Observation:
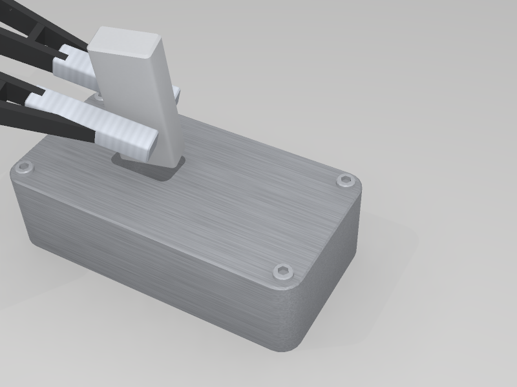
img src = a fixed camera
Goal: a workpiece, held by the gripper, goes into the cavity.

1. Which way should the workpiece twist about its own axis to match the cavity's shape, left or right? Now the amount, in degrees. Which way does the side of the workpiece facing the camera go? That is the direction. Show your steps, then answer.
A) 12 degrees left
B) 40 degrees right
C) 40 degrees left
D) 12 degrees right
Across its tip, its midline runs from (128, 148) to (179, 157)
Matched to the cavity, that would run from (130, 144) to (176, 161)
So it's rolled about 12° right
=> A

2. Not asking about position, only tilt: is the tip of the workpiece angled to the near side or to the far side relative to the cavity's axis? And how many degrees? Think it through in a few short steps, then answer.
If it were straight, the workpiece would be seen about 49° from end-on
It's seen about 44° from end-on
Its tail end leans 49 - 44 = 5° to the near side, so its tip points to the far side
=> Far side, 5 degrees

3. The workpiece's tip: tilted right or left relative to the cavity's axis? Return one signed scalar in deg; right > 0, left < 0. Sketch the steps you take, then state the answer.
Tip at (153, 153)
30 mm back along its center line: (135, 84)
If it were straight, that would be at (142, 76)
The difference has a component of 8.2 px left
At about 3.45 px/mm, that's 8.2 / 3.45 = 2.4 mm
Its tail end leans asin(2.4 / 30) = 5° that way, so its tip points right
=> 5

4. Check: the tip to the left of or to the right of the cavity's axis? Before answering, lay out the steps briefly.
Tip at (153, 153), cavity at (148, 159)
Gap along the axis ≈ 2.5 mm
Pushed straight in, it lands at (154, 159)
Its miss has a component of 6.1 px right
Scale that way ≈ 3.15 px/mm
Offset = 6.1 / 3.15 = 1.9 mm
=> Right
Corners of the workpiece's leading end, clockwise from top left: (133, 138), (184, 147), (174, 168), (122, 158)
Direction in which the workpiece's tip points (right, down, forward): [0.08, 0.63, 0.77]
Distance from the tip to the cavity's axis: 1.9 mm
